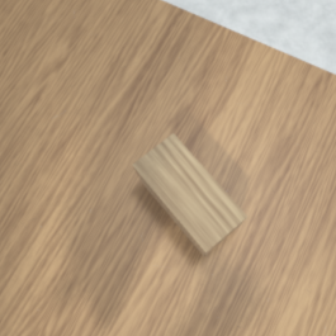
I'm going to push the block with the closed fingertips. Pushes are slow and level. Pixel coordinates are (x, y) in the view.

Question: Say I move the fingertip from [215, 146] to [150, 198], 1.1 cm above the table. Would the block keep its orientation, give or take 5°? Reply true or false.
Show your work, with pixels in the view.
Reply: In the view, it goes mostly left.
The center of mass is at [189, 198].
The push's line passes above the center of mass.
Pushing left, above the center of mass, turns it counterclockwise.
Answer: false
